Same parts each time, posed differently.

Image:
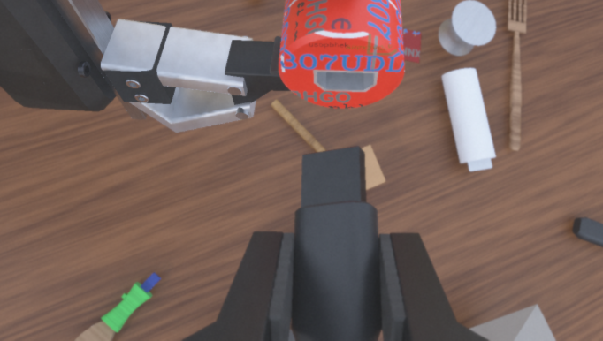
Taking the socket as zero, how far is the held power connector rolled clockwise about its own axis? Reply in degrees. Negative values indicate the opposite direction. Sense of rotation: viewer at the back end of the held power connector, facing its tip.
-22

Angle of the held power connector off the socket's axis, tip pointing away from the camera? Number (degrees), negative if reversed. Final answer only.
-5

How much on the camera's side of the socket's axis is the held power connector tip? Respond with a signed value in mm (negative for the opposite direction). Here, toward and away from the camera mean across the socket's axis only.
-0.1

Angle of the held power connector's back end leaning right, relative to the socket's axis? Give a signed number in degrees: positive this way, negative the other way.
2

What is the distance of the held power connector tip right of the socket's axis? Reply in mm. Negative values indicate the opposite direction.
-2.1
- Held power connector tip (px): (335, 154)
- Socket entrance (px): (345, 81)
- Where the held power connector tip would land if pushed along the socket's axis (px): (337, 81)
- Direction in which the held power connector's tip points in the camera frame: [-0.01, -0.90, 0.43]

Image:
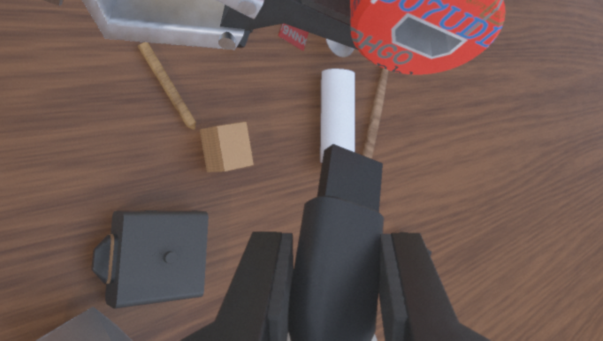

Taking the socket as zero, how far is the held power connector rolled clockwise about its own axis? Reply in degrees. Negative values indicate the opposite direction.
1

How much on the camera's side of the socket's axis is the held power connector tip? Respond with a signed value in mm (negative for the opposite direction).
-21.8

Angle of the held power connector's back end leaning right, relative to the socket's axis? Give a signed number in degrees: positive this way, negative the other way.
-7

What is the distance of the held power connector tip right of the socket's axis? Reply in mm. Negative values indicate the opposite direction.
-19.1
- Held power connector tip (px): (350, 157)
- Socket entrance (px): (424, 39)
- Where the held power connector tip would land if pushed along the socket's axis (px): (350, 98)
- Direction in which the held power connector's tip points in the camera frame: [0.12, -0.86, 0.50]

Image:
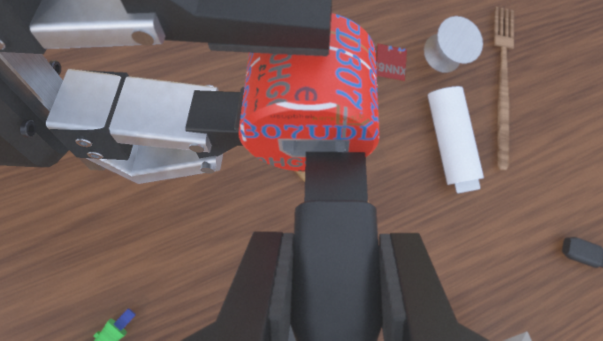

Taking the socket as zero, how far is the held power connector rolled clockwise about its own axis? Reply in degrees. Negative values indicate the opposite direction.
1

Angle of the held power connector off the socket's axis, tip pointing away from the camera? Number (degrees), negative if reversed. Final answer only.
1

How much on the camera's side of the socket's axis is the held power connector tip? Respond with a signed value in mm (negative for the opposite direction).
-4.3

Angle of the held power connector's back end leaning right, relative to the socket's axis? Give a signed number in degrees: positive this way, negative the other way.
1

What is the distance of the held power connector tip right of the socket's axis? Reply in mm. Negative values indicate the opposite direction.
5.2
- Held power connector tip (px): (335, 158)
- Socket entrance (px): (314, 148)
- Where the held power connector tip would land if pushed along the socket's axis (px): (335, 156)
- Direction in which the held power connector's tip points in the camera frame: [-0.01, -0.85, 0.53]

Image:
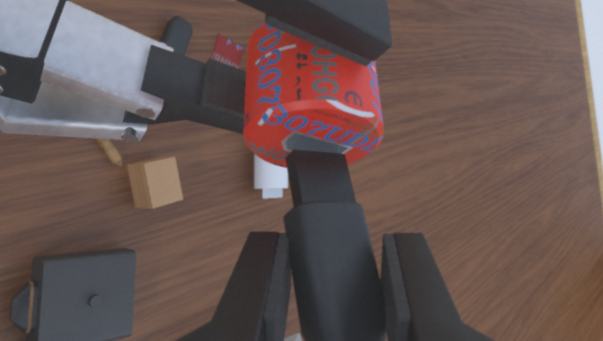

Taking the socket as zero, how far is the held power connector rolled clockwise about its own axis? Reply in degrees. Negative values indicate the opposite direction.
-3

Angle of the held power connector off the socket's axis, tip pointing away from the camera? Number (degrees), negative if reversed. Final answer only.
-2

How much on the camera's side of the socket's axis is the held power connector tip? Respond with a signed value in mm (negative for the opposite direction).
-2.6

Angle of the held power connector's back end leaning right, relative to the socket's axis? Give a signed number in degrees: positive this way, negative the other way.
8

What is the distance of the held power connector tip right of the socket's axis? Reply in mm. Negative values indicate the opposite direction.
-0.4
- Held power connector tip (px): (312, 157)
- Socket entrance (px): (314, 147)
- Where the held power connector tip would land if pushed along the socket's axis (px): (312, 152)
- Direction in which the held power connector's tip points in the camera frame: [-0.20, -0.87, 0.46]

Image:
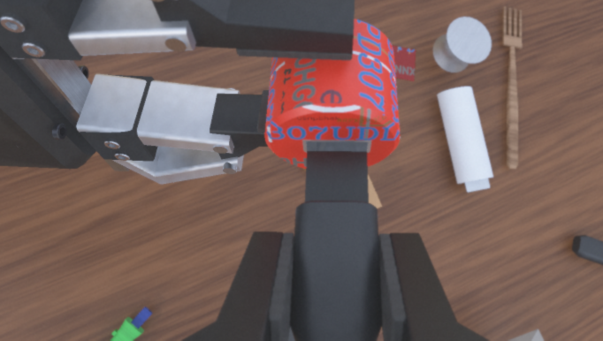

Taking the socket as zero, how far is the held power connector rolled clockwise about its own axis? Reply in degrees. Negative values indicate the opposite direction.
0

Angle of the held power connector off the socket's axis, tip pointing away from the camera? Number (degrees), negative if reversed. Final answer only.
0

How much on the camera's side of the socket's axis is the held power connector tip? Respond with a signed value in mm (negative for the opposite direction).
0.0

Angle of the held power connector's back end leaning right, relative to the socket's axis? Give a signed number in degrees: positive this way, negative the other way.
0

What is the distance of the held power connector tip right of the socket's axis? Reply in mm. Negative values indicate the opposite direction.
0.0
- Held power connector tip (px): (336, 157)
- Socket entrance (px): (336, 149)
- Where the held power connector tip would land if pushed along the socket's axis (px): (336, 149)
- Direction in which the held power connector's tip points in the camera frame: [0.00, -0.86, 0.51]

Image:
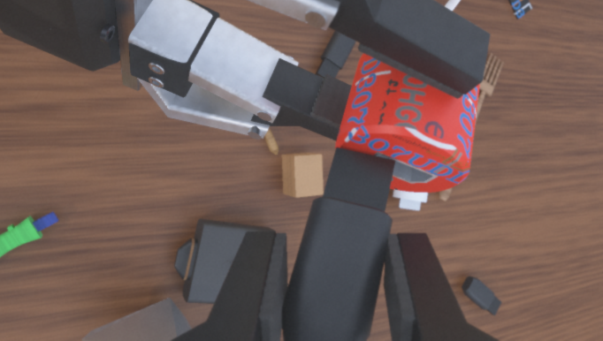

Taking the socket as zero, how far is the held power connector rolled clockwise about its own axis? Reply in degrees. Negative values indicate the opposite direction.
-20

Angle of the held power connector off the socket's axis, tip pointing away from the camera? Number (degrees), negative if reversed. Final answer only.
0

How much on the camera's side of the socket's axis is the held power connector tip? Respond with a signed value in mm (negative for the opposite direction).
3.3

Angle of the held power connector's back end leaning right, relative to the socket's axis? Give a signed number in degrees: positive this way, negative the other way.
0

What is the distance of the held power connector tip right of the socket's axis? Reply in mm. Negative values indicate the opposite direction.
-9.0
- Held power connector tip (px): (365, 159)
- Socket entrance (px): (399, 169)
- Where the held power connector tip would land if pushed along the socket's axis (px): (365, 156)
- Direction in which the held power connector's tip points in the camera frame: [0.24, -0.85, 0.48]

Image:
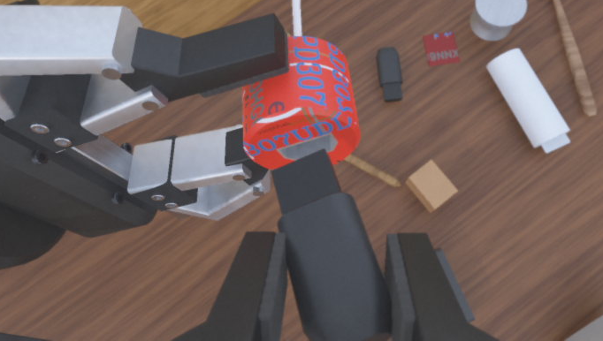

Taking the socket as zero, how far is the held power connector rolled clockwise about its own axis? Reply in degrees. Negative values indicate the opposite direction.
4

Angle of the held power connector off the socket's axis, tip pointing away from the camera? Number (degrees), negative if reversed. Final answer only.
4

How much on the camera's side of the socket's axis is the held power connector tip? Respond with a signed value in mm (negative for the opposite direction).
11.4

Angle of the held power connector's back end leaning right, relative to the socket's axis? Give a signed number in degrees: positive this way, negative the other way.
10

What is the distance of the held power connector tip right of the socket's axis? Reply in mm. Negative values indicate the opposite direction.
-2.5
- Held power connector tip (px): (302, 165)
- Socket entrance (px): (309, 148)
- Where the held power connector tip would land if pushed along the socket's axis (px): (298, 127)
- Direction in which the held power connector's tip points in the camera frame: [-0.29, -0.75, 0.59]

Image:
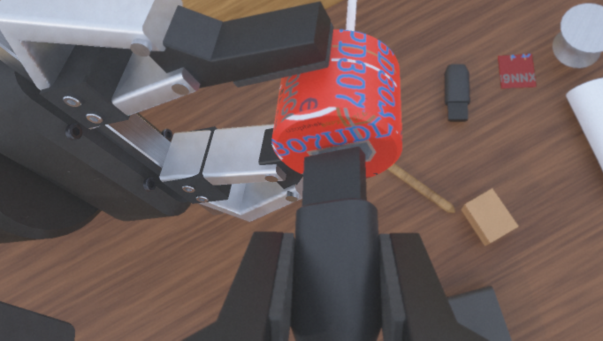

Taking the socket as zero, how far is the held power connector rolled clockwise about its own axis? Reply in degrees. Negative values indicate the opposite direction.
0

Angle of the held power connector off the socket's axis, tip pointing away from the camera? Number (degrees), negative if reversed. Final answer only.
-5

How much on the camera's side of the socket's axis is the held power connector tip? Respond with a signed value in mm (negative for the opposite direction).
3.2

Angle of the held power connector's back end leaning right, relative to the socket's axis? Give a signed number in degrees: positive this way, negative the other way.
3

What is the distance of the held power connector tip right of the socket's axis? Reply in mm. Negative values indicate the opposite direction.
-1.7
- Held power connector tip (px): (336, 157)
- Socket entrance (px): (343, 155)
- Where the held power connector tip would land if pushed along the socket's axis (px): (337, 148)
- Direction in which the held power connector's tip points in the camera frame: [0.00, -0.86, 0.51]
